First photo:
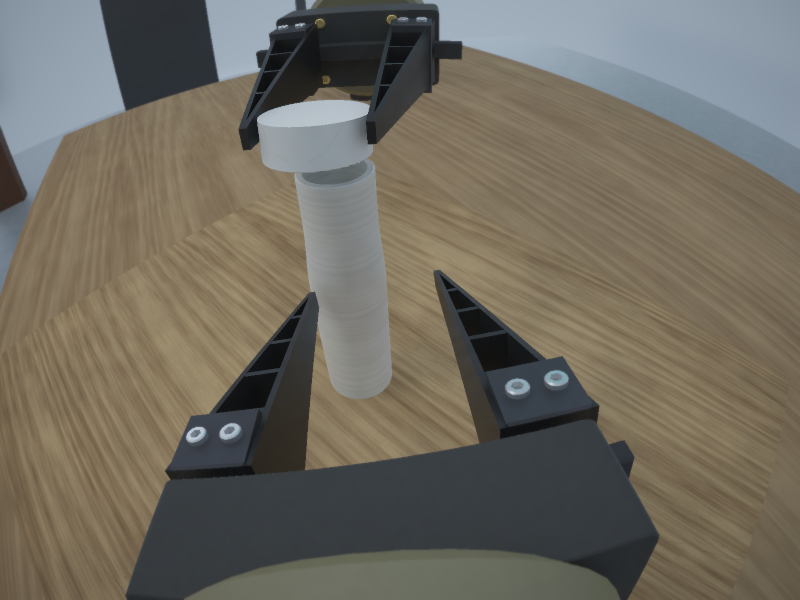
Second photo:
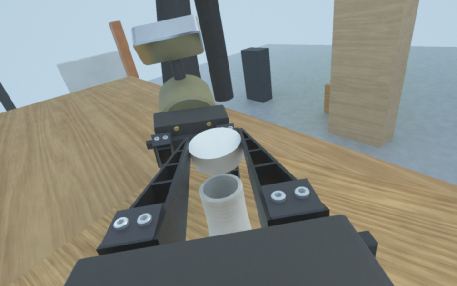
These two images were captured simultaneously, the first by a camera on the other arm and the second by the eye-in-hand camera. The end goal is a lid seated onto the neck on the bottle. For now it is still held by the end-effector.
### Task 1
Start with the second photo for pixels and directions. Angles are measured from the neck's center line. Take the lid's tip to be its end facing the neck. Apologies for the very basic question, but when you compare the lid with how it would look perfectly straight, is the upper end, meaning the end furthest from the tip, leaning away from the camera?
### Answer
No
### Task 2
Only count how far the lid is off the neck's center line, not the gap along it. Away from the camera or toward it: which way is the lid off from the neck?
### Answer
away
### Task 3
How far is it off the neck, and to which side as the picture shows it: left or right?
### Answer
3 mm to the right
